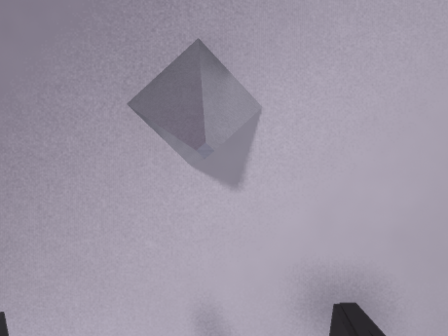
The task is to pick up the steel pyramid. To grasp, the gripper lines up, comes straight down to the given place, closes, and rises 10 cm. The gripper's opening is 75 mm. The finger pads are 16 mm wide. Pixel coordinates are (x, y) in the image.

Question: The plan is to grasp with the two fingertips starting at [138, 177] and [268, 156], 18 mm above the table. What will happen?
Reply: It slips out as the fingers close.
